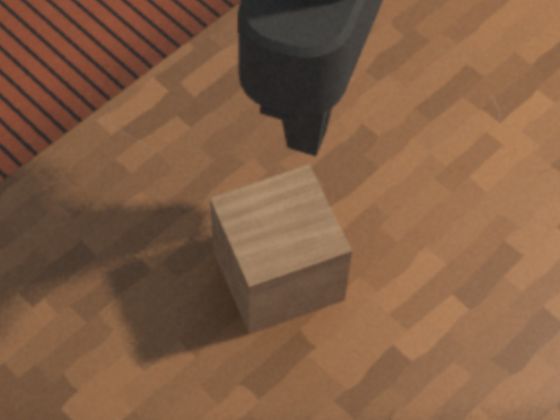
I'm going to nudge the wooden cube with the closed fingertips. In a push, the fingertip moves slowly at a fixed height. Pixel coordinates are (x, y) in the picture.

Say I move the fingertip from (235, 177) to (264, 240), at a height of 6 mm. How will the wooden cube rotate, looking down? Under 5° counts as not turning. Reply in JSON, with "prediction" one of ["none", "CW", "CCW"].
{"prediction": "none"}
